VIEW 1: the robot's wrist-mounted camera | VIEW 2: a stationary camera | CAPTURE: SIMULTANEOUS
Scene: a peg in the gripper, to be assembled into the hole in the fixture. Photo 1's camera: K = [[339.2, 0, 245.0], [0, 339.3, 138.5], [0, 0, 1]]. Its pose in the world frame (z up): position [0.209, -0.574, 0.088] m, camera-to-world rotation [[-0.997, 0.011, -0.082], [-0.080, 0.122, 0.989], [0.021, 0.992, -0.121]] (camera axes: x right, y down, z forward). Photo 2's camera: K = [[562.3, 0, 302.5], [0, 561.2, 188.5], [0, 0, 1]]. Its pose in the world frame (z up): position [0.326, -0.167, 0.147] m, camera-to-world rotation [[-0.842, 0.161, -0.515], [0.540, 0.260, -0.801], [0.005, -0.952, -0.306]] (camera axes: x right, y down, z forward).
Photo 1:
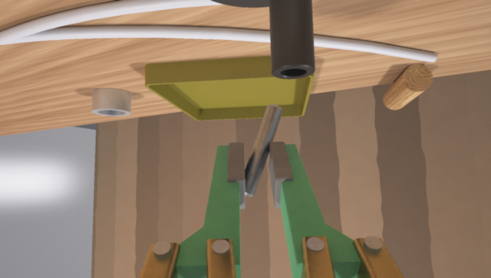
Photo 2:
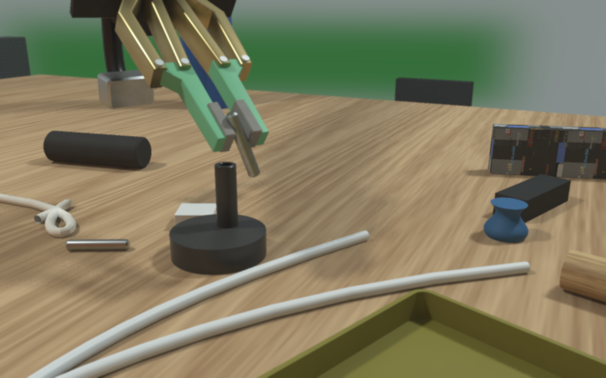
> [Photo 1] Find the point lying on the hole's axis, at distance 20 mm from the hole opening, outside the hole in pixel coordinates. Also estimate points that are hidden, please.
(295, 137)

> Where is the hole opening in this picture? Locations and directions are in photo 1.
(293, 73)

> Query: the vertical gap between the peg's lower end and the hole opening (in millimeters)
2.2

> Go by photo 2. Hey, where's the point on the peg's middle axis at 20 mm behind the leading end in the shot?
(242, 144)

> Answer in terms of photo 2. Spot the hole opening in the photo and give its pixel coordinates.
(225, 164)

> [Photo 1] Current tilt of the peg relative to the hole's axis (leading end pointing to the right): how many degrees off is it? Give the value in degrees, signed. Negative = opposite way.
20

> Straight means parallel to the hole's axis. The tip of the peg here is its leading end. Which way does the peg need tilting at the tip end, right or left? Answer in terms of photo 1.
Left

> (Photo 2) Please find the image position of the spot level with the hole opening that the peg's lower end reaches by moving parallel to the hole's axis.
(255, 178)

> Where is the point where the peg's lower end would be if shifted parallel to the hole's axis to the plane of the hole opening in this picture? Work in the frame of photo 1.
(275, 101)

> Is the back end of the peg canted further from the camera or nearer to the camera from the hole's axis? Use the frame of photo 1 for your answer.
nearer

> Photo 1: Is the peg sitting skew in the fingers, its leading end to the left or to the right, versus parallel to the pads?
right

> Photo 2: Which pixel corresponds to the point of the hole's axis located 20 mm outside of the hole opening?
(224, 132)

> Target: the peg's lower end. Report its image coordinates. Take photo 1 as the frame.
(275, 106)

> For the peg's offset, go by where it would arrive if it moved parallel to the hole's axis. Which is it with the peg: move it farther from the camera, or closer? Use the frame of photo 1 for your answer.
Move it closer to the camera, 36.8 mm.

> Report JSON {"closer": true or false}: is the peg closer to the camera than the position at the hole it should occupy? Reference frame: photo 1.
{"closer": false}

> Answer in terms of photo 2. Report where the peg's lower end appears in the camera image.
(255, 175)
